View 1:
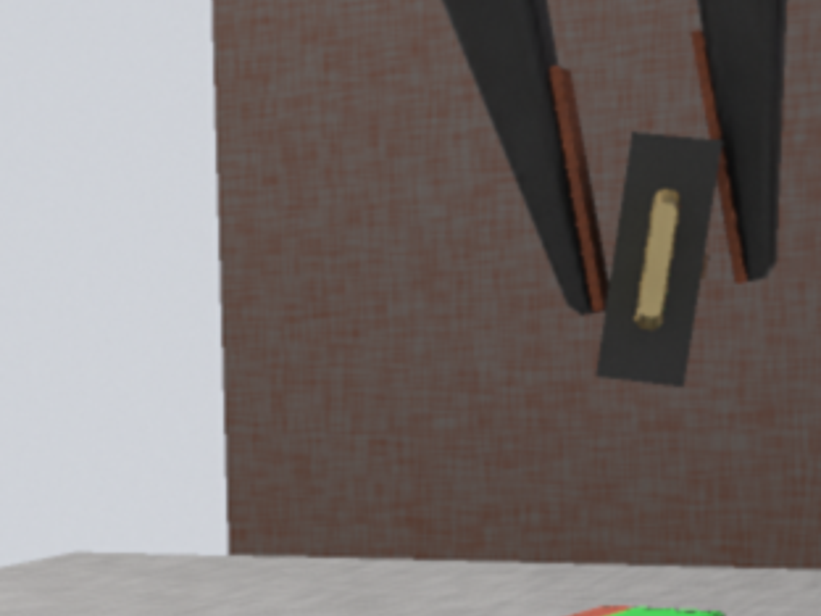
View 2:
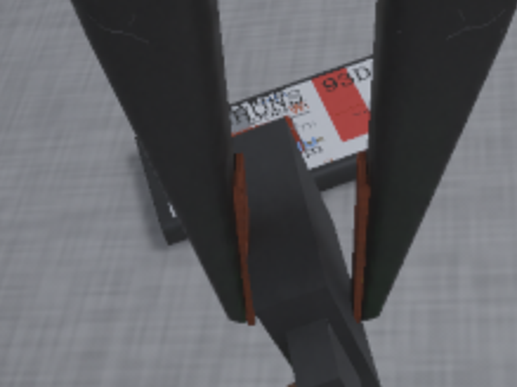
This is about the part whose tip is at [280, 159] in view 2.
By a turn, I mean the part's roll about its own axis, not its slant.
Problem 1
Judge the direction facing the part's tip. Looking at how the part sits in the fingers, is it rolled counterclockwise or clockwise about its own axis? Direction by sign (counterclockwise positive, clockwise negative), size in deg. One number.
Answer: -19

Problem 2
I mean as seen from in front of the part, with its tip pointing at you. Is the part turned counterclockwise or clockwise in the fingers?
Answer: clockwise

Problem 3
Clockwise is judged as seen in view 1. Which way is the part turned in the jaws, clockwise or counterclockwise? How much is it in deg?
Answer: 19 degrees clockwise
